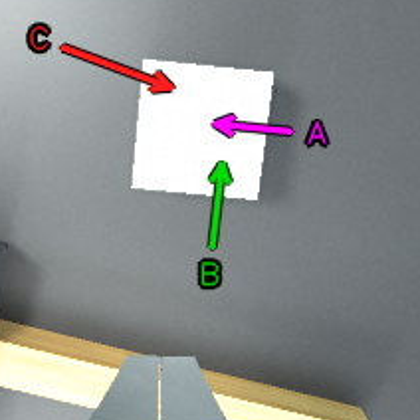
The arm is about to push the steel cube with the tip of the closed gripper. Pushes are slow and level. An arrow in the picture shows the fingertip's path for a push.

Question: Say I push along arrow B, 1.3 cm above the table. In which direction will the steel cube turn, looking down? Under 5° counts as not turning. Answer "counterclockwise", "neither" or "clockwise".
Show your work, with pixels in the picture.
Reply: The push goes from (212, 246) to (222, 164).
In the picture, it goes mostly up.
The center of mass is at (198, 124).
The push's line passes right of the center of mass.
Pushing up, right of the center of mass, turns it counterclockwise.
Answer: counterclockwise
